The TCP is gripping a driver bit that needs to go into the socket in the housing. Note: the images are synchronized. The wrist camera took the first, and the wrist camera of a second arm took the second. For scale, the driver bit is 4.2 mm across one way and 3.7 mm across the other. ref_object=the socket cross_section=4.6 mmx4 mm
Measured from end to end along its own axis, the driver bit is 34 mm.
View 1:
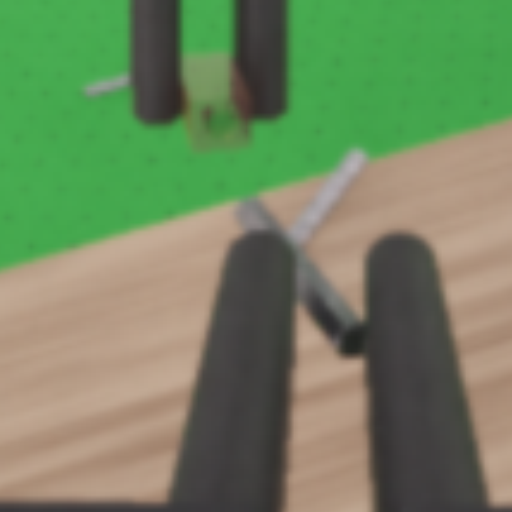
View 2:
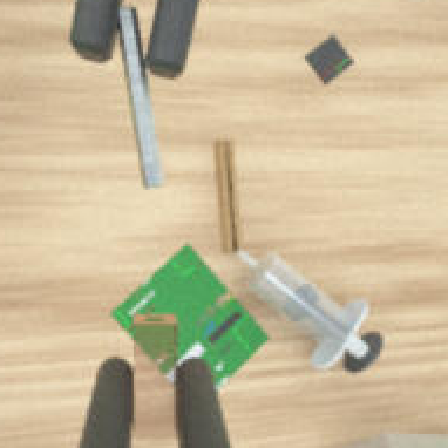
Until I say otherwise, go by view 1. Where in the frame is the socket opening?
(221, 125)
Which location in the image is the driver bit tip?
(248, 210)
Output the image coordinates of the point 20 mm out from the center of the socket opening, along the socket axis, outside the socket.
(240, 176)
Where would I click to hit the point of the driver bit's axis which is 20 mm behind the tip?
(304, 280)
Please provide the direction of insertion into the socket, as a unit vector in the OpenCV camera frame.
[-0.20, -0.25, 0.95]
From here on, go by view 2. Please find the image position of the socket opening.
(154, 319)
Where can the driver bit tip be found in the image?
(154, 187)
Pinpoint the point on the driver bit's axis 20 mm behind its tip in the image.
(137, 84)
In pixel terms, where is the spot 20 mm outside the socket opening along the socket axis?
(154, 220)
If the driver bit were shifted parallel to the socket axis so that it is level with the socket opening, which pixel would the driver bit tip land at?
(154, 316)
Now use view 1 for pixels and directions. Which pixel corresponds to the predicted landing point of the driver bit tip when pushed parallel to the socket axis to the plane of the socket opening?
(221, 137)
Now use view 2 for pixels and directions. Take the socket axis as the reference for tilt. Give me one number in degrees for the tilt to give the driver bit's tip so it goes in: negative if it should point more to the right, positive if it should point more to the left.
+9°
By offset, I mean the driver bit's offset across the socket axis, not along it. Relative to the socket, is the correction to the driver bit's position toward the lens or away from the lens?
Toward the lens
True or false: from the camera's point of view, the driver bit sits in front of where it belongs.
False
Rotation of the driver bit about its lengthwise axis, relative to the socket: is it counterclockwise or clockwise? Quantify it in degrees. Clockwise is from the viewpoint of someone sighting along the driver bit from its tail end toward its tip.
Can't tell exactly from this view: probably between 27° clockwise and 14° counterclockwise. A closer look or another angle would help.
